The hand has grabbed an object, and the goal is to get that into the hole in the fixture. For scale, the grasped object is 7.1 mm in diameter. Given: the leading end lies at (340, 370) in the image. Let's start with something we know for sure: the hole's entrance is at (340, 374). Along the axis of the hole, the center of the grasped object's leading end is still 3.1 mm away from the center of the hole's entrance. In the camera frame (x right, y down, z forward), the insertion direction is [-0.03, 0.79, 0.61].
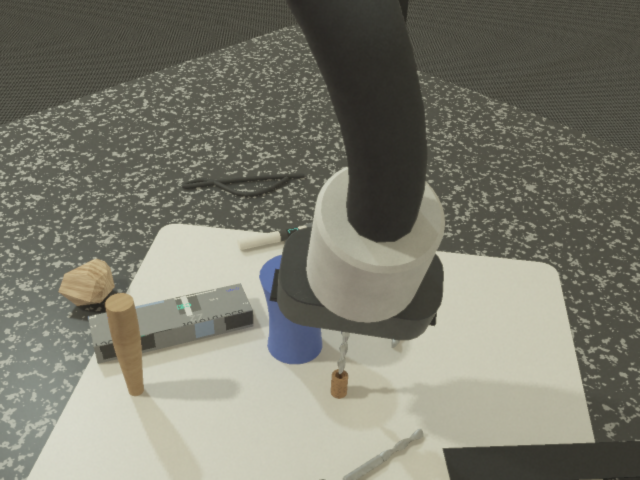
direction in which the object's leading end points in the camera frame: [-0.08, 0.79, 0.61]
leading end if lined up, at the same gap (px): (340, 372)
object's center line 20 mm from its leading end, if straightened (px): (341, 353)
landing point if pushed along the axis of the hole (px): (340, 373)
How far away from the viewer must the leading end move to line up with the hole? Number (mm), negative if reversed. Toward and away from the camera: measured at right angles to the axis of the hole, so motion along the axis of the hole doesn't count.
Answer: -1.7
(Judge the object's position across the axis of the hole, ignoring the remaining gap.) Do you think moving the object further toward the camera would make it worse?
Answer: No
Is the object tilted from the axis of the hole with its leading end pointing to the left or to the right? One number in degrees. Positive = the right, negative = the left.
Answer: -3
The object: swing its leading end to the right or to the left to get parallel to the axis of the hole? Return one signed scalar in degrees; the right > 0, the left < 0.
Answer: 3
